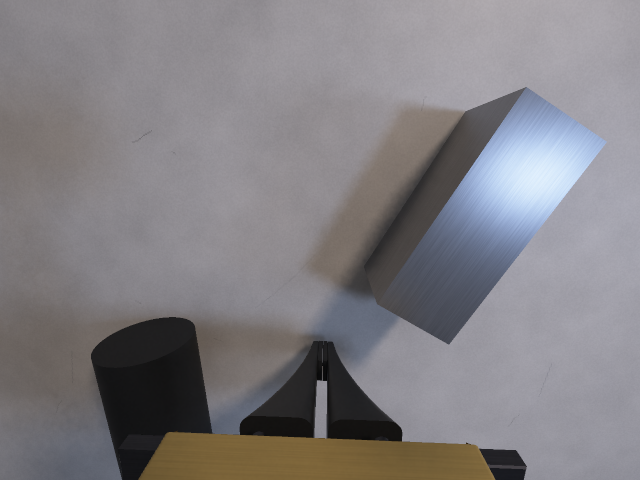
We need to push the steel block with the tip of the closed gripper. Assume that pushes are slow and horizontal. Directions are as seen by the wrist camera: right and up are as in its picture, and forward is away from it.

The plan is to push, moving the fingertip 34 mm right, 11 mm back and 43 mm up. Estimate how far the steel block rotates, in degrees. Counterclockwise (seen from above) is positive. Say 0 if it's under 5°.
0

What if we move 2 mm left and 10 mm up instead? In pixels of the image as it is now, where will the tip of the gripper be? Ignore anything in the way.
(318, 330)

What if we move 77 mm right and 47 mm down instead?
(477, 444)
